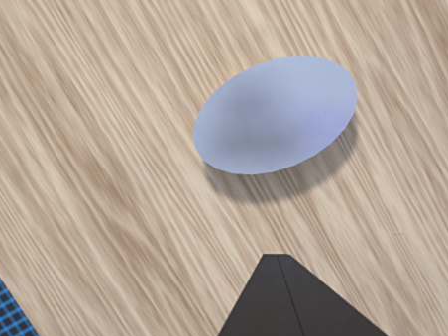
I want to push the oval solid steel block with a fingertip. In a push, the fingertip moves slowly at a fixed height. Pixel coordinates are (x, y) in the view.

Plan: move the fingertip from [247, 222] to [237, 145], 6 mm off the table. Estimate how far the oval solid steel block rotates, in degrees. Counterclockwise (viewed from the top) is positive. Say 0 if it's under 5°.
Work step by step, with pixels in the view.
In the view, it goes mostly up.
The center of mass is at [273, 115].
The push's line passes left of the center of mass.
Pushing up, left of the center of mass, turns it clockwise.
Answer: -14
